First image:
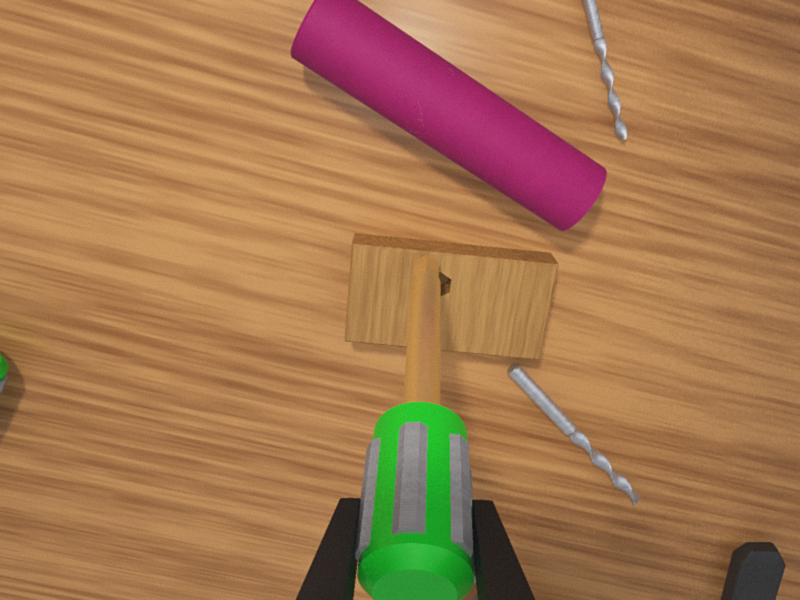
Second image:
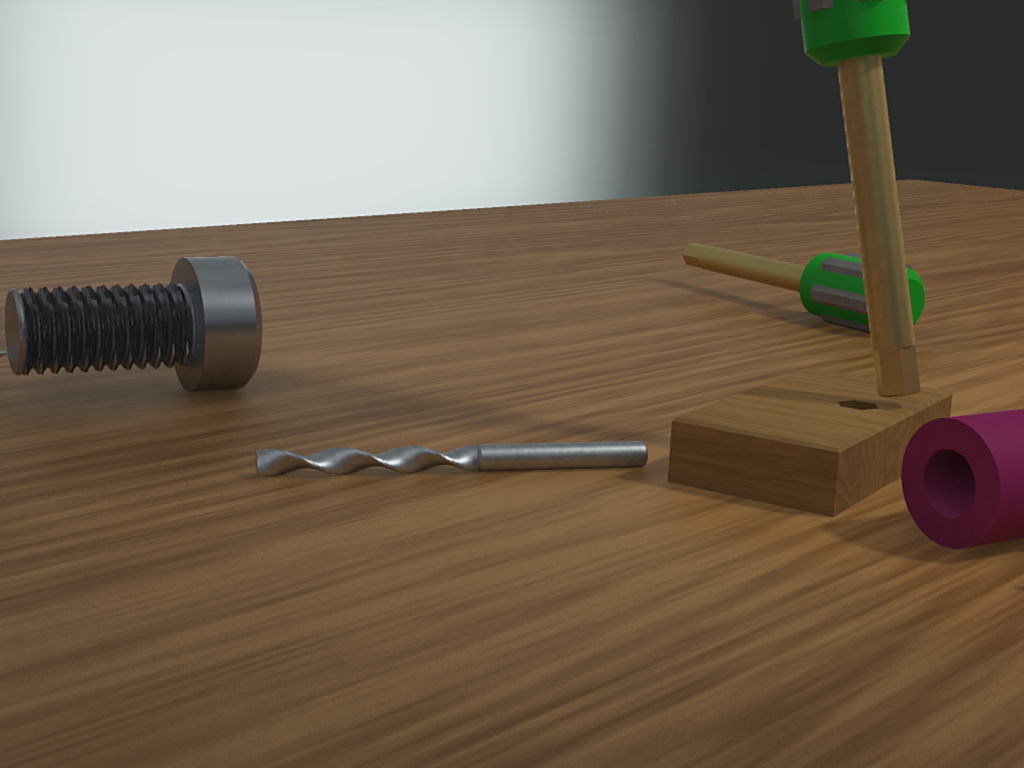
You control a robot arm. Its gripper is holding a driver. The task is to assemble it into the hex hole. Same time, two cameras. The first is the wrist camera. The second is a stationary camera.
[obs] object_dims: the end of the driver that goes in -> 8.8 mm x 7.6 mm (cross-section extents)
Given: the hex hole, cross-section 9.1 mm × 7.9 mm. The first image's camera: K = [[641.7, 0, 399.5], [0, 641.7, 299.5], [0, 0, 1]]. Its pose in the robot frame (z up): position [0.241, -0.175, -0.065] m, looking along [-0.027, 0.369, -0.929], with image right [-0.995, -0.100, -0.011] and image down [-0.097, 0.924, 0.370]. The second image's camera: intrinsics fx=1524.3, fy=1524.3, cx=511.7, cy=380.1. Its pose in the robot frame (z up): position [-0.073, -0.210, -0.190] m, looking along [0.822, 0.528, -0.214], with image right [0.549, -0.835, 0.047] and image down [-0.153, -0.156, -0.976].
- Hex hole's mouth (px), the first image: (438, 284)
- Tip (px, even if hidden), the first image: (426, 265)
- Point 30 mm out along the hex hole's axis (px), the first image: (443, 322)
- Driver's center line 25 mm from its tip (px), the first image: (424, 312)
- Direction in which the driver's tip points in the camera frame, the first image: [0.05, -0.57, 0.82]
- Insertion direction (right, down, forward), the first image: [0.01, -0.37, 0.93]
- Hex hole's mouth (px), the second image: (858, 405)
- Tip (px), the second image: (899, 394)
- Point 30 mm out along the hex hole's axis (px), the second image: (872, 260)
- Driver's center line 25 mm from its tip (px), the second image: (884, 274)
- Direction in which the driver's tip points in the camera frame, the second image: [0.14, 0.99, 0.07]
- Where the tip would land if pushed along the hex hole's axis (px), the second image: (898, 406)
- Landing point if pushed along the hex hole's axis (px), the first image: (426, 263)
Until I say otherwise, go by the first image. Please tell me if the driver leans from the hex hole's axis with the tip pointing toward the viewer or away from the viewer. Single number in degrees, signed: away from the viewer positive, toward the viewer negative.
-13
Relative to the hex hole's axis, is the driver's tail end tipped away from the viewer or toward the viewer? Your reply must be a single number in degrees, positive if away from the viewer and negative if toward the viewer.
13
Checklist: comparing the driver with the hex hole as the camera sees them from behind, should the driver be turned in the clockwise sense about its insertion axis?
Yes
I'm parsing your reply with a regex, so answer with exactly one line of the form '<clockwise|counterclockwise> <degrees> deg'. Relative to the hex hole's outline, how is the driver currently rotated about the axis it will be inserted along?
counterclockwise 6 deg
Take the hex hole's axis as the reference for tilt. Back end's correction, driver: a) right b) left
a
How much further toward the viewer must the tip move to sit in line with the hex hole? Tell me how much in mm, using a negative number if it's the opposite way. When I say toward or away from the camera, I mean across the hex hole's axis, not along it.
-8
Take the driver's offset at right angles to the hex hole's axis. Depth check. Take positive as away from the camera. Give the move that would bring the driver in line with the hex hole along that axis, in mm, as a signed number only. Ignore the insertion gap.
+8
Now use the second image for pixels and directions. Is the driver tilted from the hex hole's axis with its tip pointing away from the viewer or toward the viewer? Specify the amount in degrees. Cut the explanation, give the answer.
5° toward
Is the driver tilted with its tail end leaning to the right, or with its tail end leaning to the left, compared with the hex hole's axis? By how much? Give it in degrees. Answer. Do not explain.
12° left
